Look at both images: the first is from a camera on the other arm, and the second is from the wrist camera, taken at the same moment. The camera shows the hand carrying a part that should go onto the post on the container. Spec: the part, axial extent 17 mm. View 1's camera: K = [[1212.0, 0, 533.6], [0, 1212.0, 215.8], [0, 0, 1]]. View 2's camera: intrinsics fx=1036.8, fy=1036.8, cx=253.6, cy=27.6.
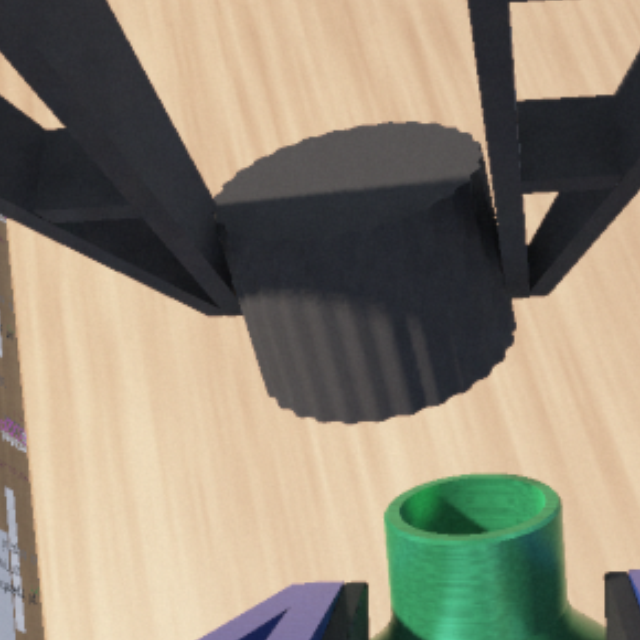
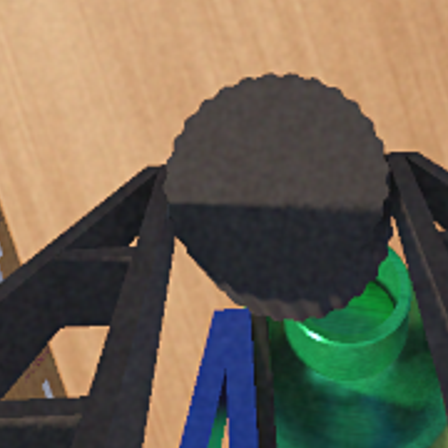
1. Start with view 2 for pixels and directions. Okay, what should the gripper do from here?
Swing the part's tail end 4.8° right and 17.5° away from the camera, pivoting on its leading end. Shift the part 6.5 mm right. Then slide it straight on.
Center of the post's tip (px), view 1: (472, 504)
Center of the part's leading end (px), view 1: (390, 346)
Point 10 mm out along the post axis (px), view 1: (465, 401)
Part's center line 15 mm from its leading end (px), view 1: (354, 200)
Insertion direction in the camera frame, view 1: [0.06, 0.99, 0.15]
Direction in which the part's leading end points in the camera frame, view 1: [0.16, 0.89, 0.44]
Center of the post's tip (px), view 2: (346, 284)
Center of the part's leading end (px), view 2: (293, 220)
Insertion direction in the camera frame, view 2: [0.05, 0.68, 0.73]
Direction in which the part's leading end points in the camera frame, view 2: [0.14, 0.42, 0.89]
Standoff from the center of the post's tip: 15.6 mm
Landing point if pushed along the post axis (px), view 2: (296, 285)
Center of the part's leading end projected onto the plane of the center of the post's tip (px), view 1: (403, 507)
